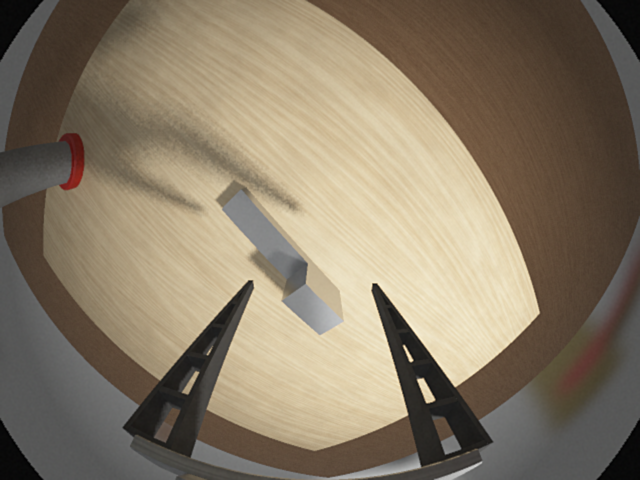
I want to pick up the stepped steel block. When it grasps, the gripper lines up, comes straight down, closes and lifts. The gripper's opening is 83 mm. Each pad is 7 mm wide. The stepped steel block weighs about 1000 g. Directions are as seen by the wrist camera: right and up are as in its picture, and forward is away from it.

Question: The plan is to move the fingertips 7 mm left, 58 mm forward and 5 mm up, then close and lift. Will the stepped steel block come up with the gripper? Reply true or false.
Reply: false

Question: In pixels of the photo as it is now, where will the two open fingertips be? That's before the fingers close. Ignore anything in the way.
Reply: (263, 267) and (350, 270)
